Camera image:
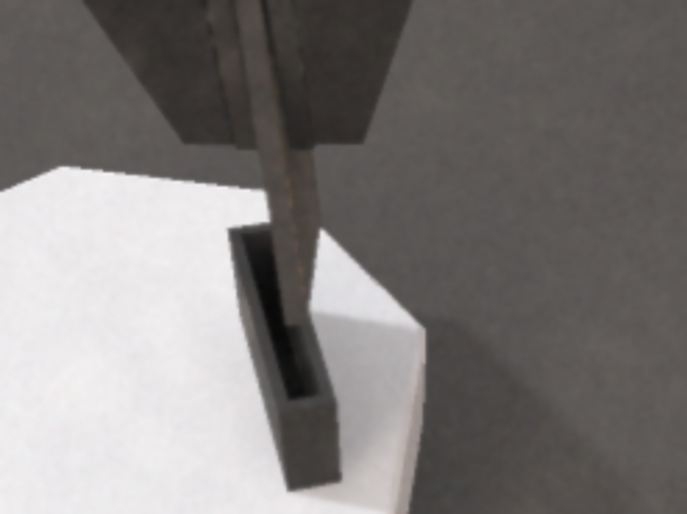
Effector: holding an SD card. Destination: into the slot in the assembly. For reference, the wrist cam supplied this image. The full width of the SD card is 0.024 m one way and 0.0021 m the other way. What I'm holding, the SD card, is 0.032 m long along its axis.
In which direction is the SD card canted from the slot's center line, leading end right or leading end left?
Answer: right

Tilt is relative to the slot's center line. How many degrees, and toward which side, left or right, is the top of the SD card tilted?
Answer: 3 degrees, left

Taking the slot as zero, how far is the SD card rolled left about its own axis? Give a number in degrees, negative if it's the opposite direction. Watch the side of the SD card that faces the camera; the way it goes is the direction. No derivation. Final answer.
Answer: 15

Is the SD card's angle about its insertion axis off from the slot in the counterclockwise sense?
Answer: No.

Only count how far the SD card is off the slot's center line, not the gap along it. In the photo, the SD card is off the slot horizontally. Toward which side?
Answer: The right side

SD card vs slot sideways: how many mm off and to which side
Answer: 3.1 mm, right

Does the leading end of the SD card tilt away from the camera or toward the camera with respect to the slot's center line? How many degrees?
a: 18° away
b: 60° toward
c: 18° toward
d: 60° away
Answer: c

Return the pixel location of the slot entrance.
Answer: [279, 311]

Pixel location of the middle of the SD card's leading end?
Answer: [305, 270]

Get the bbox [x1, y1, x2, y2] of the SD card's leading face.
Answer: [286, 221, 321, 327]

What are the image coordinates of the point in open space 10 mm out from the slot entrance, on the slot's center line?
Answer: [272, 240]

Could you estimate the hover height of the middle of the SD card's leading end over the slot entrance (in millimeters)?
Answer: 5.3 mm

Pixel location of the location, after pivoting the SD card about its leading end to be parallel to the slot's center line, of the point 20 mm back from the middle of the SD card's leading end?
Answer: [292, 108]

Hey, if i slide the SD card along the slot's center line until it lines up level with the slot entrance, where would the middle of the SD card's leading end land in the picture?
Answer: [308, 307]
